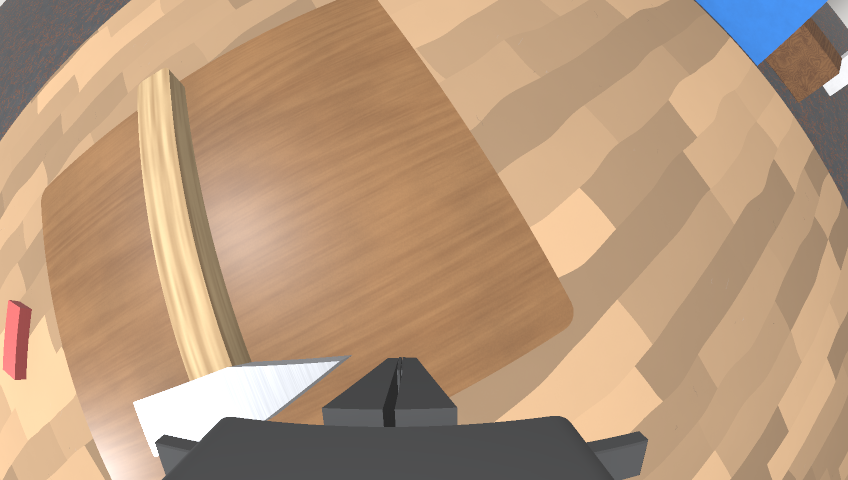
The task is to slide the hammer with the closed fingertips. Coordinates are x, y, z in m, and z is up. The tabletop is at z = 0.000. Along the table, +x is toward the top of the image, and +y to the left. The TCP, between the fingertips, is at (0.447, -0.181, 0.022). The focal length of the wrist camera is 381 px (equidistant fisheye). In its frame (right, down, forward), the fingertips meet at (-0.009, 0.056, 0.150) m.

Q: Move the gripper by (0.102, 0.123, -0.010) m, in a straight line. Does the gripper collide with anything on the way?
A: Yes.

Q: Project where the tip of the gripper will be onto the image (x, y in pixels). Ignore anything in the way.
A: (186, 163)
